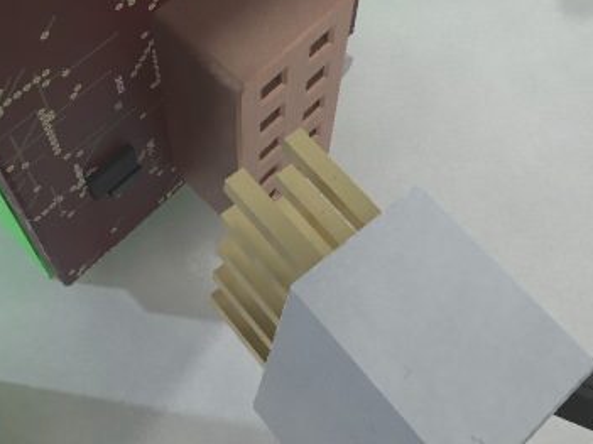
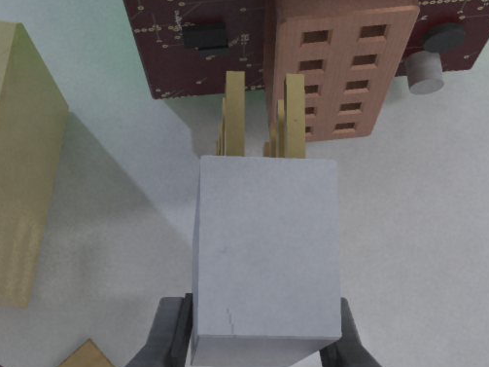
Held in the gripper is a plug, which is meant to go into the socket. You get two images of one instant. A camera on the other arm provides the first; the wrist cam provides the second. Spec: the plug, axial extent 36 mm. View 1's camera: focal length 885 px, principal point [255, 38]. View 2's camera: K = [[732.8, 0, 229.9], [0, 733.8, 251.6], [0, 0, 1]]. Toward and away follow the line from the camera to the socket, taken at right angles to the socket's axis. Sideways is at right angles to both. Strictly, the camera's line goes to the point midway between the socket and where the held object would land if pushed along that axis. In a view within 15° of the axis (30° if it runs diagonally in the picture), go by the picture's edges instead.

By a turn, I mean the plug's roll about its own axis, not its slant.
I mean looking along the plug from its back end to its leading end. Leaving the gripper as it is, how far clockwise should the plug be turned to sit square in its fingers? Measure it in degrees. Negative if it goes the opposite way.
-6

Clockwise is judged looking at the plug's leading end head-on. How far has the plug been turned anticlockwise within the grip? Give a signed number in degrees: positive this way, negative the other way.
6
